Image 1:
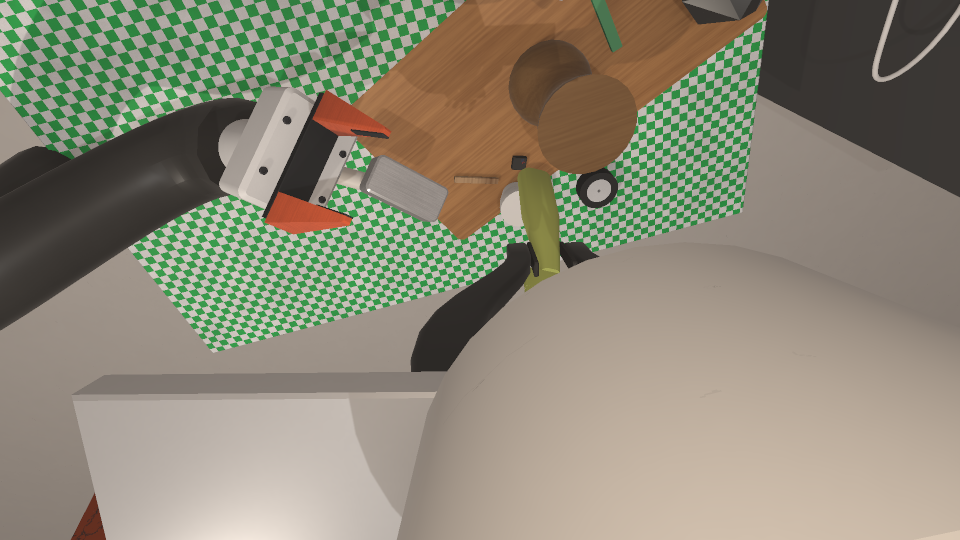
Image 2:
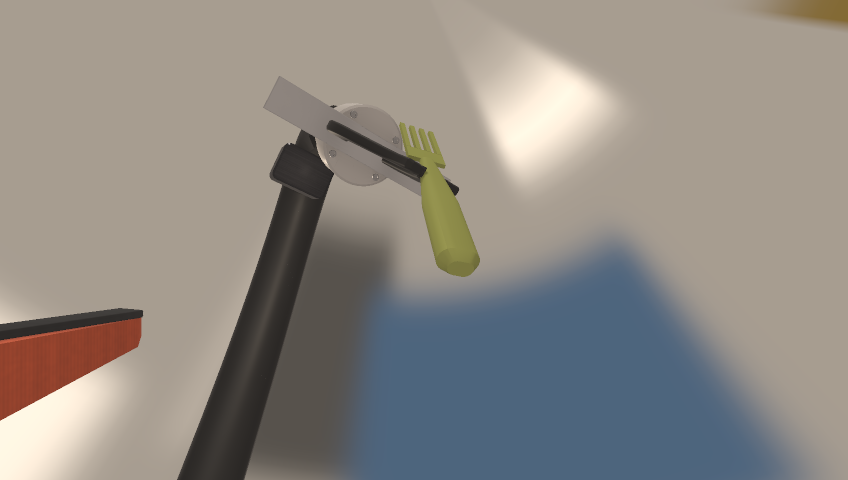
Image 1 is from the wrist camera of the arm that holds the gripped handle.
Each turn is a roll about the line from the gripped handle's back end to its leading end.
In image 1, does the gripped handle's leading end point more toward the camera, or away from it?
Away

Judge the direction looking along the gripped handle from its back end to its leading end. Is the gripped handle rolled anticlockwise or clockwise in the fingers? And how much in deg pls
Clockwise, 15.7°

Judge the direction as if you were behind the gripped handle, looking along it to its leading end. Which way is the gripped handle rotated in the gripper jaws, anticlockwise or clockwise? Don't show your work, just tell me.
Clockwise
